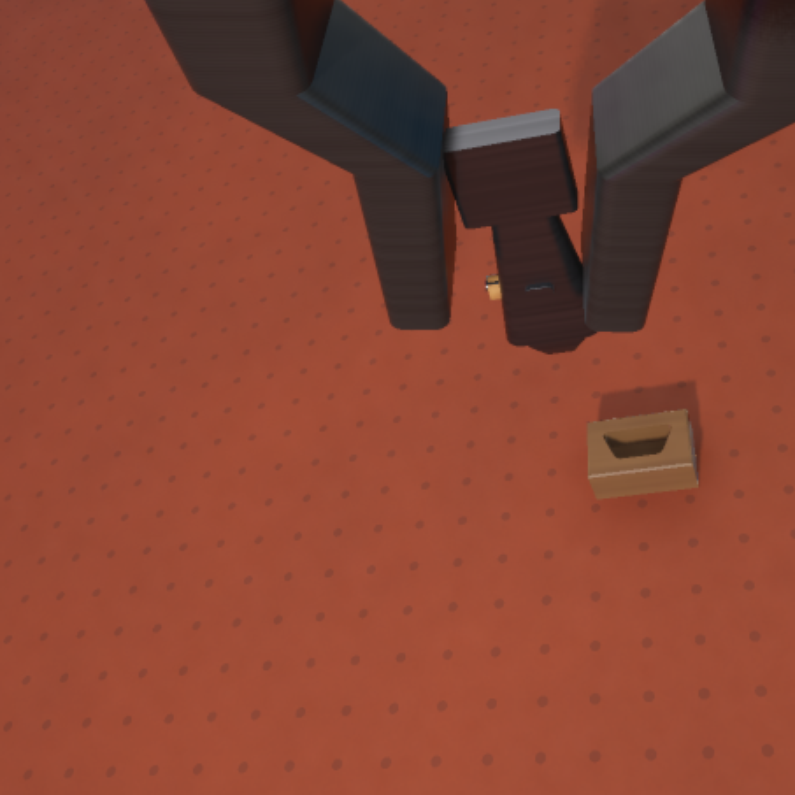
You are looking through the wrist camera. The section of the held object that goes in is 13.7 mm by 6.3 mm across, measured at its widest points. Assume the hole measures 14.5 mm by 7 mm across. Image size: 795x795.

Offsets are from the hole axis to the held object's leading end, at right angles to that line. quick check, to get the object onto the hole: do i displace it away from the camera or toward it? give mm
away from the camera, 6.3 mm
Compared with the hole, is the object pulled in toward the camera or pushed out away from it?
Pulled in
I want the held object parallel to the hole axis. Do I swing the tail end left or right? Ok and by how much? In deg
3.3° left
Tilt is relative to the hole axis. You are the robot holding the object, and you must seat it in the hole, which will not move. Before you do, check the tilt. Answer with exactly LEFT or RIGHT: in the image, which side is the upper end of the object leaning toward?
RIGHT
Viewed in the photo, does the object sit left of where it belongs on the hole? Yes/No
Yes
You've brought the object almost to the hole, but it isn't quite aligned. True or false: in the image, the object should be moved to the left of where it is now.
False
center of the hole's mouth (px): [637, 442]
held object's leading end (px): [560, 345]
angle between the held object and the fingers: 13.2°
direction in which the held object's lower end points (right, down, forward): [0.21, 0.67, 0.71]
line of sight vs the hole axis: 35.2°
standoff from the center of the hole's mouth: 42.8 mm
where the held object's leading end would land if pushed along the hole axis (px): [611, 478]
